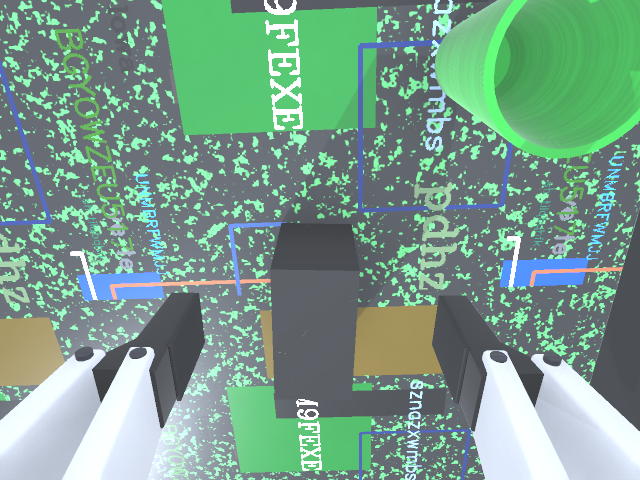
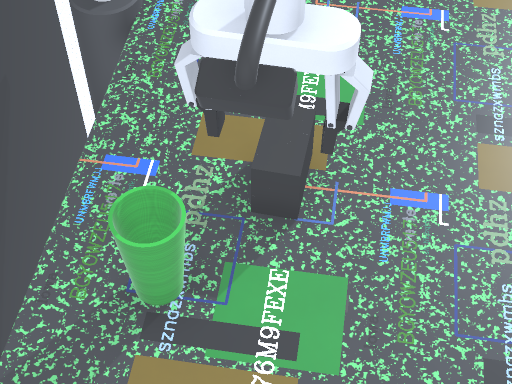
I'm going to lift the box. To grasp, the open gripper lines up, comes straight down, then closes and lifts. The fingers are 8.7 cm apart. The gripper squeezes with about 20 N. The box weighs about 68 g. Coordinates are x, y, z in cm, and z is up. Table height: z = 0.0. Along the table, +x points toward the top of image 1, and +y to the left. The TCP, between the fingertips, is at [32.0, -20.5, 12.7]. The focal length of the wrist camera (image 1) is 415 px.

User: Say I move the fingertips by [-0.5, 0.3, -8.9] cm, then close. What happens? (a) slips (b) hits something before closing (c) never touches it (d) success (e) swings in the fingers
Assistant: d

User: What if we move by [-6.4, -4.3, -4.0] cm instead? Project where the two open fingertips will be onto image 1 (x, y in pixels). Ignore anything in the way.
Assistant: [318, 378] and [484, 379]

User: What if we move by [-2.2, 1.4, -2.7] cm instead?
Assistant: [193, 323] and [384, 325]

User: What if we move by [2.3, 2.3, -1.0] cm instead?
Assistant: [141, 251] and [374, 253]

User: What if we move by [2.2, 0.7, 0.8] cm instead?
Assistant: [169, 275] and [428, 278]

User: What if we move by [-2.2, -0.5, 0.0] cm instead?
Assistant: [222, 364] and [442, 366]

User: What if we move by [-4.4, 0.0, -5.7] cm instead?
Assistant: [239, 326] and [399, 327]

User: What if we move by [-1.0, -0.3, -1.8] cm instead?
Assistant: [222, 312] and [428, 314]

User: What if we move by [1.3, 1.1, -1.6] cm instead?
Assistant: [180, 267] and [399, 270]
